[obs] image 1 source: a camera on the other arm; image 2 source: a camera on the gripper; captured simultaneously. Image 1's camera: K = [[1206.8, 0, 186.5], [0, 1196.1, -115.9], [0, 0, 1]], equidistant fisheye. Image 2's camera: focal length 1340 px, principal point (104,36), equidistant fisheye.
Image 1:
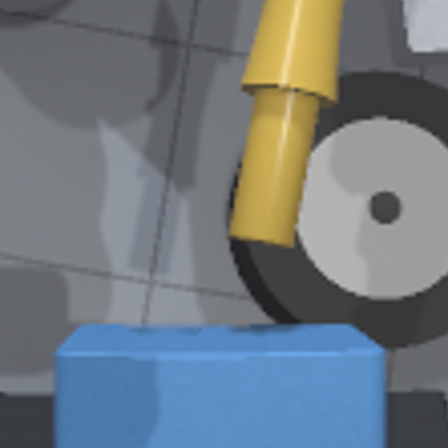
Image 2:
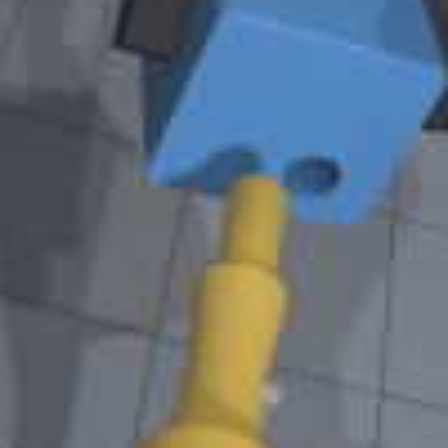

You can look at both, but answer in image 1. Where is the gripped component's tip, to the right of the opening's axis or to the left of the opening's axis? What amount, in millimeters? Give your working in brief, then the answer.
Tip at (260,242), opening at (166,331)
Gap along the axis ≈ 11.3 mm
Pushed straight in, it lands at (260,333)
Its miss has a component of 94.3 px to the right
Scale that way ≈ 8.26 px/mm
Offset = 94.3 / 8.26 = 11.4 mm
Answer: right, 11.4 mm

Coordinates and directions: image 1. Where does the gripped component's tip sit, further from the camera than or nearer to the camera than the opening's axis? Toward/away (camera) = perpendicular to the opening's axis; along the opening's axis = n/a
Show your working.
Image 1: tip at (260,242), opening at (166,331)
Image 2: tip at (257,195), opening at (310,178)
Let g be the gap along the axis, d the offset away from image 1's camera, and s the offset to the right in image 1
s ≈ 11.4 mm
In image 1 it looks 10.8 mm out along the axis: 0.99 g + 0.1 d = 10.8
In image 2 it looks -7.6 mm across the axis (right is positive): -0.54 d - 0.84 s = -7.6
Solving: g = 11.3 mm, d = -3.7 mm
Answer: nearer

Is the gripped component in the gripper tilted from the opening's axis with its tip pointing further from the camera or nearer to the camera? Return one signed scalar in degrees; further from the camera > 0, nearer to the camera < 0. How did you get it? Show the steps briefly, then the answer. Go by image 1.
If it were straight, the gripped component would be seen about 88° from end-on
It's seen about 94° from end-on
Its back end leans 94 - 88 = 6° further from the camera, so its tip points nearer to the camera
Answer: -6

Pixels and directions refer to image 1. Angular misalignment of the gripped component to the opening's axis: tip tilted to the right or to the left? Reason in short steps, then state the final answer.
Tip at (260,242)
20 mm back along its center line: (289,84)
If it were straight, that would be at (259,80)
The difference has a component of 31.1 px to the right
At about 8.13 px/mm, that's 31.1 / 8.13 = 3.8 mm
Its back end leans asin(3.8 / 20) = 11° that way, so its tip points to the left
Answer: left
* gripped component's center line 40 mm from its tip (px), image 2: (214,431)
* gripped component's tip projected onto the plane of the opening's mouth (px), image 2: (250,141)

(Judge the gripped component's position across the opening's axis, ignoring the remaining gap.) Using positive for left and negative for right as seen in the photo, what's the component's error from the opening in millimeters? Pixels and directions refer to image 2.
+7.8 mm

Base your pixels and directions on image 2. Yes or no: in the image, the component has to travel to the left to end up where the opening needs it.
No
